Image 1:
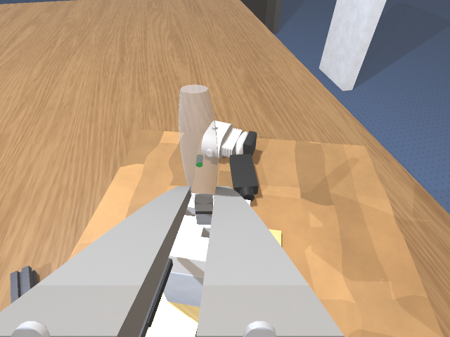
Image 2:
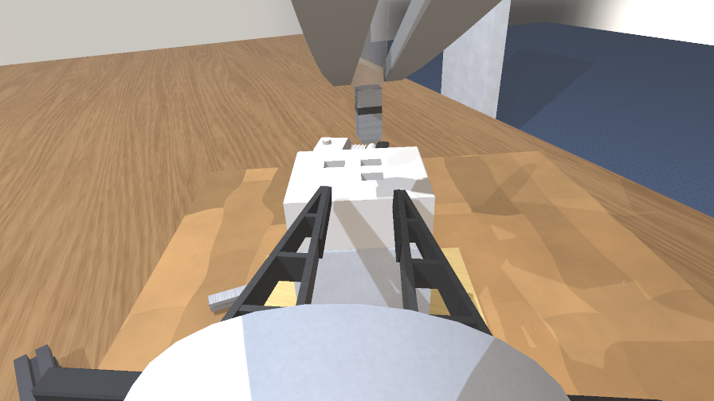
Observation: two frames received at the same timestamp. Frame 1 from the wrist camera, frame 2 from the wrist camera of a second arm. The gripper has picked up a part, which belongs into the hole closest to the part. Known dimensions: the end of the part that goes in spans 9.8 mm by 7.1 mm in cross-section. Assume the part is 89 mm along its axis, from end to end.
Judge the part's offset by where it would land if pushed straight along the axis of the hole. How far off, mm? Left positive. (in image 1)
2 mm
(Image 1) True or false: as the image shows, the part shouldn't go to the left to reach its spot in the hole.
True
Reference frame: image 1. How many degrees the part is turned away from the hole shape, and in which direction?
9° counterclockwise
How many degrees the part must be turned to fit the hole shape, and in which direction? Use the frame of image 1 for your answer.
9° clockwise
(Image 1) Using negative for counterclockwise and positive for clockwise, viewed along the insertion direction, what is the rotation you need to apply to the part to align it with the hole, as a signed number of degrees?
+9°
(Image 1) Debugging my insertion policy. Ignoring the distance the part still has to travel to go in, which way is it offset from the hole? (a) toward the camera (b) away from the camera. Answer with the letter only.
a
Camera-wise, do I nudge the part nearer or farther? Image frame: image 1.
farther
